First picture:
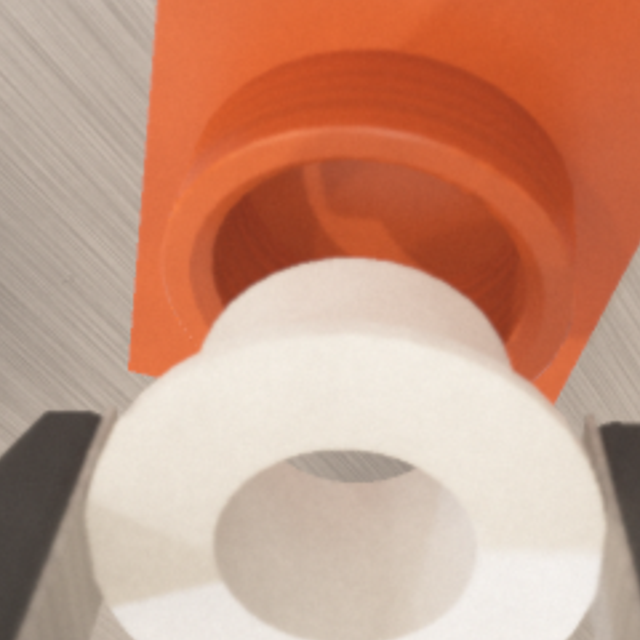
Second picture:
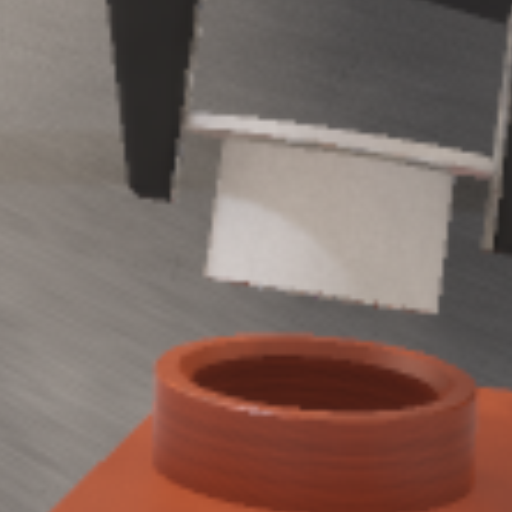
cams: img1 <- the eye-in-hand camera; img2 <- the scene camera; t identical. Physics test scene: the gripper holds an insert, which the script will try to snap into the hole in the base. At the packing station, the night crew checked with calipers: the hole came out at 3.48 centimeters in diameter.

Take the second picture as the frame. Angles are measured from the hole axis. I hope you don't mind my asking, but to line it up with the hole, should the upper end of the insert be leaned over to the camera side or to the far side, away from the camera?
Camera side
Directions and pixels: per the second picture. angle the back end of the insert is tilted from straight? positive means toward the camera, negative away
-15°
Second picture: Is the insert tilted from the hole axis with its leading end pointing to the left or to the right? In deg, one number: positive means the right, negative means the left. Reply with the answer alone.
-5
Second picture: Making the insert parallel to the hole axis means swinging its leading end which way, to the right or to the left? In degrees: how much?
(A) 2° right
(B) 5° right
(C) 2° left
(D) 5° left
B
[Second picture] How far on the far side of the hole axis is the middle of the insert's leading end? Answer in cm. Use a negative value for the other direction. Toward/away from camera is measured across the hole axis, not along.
-0.2
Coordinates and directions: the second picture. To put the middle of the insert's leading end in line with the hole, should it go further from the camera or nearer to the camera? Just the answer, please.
further
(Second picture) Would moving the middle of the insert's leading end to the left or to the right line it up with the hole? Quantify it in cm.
0.0 cm
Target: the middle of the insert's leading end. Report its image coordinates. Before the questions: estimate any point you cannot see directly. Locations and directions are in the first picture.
(354, 398)
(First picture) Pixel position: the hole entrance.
(365, 298)
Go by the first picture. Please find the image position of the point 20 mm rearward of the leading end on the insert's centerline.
(346, 533)
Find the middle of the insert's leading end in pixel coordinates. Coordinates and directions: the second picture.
(320, 295)
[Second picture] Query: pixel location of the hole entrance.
(314, 374)
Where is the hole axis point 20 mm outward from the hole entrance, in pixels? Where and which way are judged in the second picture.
(319, 237)
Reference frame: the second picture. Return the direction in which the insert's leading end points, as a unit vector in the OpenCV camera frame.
[-0.16, 0.98, -0.14]
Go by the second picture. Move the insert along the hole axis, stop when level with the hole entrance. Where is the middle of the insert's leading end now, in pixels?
(317, 378)
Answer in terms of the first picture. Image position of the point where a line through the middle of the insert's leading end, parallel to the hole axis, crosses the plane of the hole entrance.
(368, 313)
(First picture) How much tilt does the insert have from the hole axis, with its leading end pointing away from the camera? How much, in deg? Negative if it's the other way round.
15
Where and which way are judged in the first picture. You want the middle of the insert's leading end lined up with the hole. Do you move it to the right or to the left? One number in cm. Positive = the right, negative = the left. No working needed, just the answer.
-0.1
